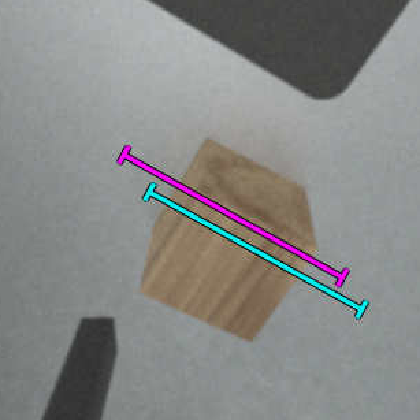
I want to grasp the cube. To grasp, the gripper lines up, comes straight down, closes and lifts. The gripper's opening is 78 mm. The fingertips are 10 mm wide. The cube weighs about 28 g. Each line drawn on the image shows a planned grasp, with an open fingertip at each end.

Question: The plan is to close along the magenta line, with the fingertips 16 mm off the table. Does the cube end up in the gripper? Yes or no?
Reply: Yes
